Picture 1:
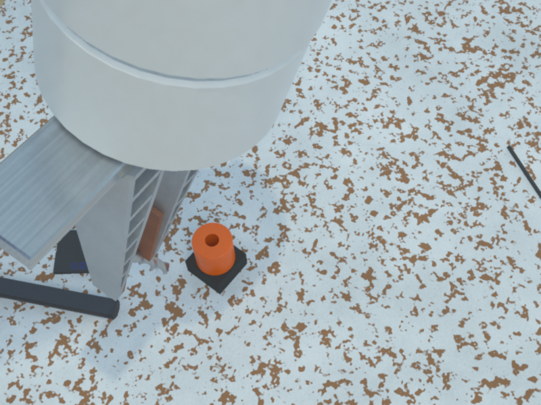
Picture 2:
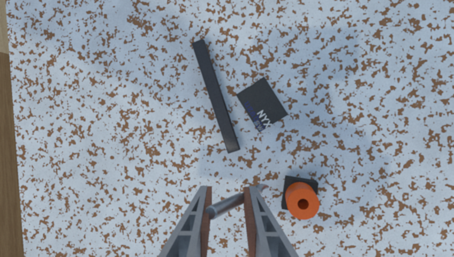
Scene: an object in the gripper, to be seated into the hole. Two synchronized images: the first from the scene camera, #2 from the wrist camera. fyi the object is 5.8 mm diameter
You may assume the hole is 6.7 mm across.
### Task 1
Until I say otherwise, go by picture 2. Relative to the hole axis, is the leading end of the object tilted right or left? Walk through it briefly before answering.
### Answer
Leading end at [264, 186]
50 mm back along its center line: [226, 205]
If it were straight, that would be at [262, 211]
The difference has a component of 36.5 px left
At about 2.25 px/mm, that's 36.5 / 2.25 = 16.2 mm
Its rear end leans asin(16.2 / 50) = 19° that way, so its leading end points right
So: right
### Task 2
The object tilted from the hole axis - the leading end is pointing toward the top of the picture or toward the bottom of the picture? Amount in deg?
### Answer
down, 1 degree
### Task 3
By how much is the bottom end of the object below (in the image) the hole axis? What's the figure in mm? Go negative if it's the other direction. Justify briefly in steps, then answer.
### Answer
Leading end at [264, 186], hole at [303, 204]
Gap along the axis ≈ 1.1 mm
Pushed straight in, it lands at [264, 186]
Its miss has a component of 16.4 px toward the top of the picture
Scale that way ≈ 1.64 px/mm
Offset = 16.4 / 1.64 = 10.0 mm
So: -10.0
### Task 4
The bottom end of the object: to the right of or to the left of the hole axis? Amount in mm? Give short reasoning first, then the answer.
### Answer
Leading end at [264, 186], hole at [303, 204]
Gap along the axis ≈ 1.1 mm
Pushed straight in, it lands at [264, 186]
Its miss has a component of 38.7 px left
Scale that way ≈ 1.68 px/mm
Offset = 38.7 / 1.68 = 23.0 mm
So: left, 23.0 mm
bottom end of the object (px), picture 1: [166, 268]
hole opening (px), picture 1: [212, 240]
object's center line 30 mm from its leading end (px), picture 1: [141, 258]
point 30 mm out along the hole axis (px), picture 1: [205, 208]
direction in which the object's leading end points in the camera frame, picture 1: [0.21, 0.24, 0.95]
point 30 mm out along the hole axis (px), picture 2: [310, 220]
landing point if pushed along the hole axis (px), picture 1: [166, 269]
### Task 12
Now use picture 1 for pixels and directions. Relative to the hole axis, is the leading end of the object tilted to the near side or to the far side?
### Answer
far side
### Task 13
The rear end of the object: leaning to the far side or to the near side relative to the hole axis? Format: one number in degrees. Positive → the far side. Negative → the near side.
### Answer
-12
